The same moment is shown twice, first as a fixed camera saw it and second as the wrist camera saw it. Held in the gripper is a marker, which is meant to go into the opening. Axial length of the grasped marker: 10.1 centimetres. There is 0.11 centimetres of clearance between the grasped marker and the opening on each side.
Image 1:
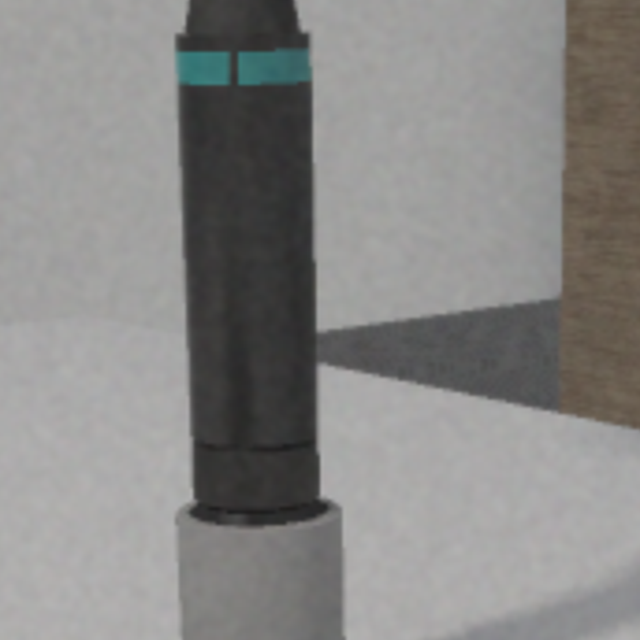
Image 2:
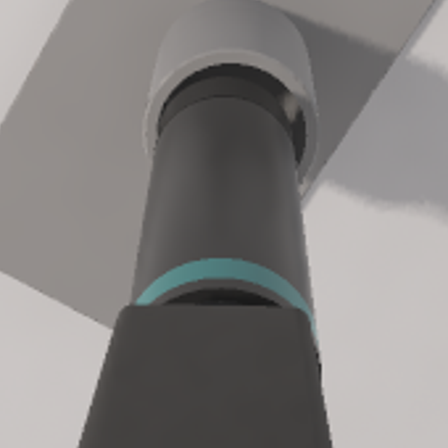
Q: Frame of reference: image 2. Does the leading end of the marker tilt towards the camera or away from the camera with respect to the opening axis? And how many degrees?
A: 0°
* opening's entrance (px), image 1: [258, 509]
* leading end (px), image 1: [256, 501]
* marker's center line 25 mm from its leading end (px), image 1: [251, 330]
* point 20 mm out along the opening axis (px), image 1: [254, 374]
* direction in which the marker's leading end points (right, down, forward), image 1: [0.01, 0.93, 0.37]
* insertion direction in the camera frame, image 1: [0.02, 0.93, 0.37]
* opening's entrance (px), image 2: [231, 135]
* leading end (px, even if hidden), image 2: [224, 139]
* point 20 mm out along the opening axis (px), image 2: [230, 188]
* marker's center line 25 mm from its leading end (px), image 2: [223, 209]
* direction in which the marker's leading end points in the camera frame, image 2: [0.01, -0.40, 0.92]
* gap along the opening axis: 1.4 mm
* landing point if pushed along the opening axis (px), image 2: [224, 136]
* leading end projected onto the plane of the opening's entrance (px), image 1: [256, 511]
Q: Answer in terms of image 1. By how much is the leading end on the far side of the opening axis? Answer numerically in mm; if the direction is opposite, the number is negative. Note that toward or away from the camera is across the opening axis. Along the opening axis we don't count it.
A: -0.8
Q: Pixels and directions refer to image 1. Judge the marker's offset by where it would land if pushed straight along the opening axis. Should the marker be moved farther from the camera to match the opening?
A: Yes
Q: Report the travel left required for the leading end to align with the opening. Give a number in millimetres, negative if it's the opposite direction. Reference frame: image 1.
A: -0.3
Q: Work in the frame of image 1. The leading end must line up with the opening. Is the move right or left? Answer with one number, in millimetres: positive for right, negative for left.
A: 0.3
